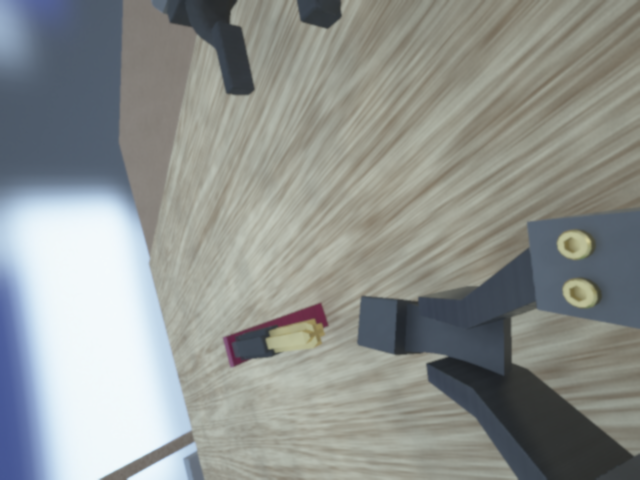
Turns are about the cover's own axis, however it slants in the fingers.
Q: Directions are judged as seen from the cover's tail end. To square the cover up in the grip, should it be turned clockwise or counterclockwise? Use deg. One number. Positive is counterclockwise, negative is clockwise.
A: +17.1
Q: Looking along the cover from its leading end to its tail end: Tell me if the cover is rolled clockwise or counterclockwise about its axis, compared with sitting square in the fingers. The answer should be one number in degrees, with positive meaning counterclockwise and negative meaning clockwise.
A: +17.1
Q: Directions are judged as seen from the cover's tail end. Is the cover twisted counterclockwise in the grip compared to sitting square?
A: no
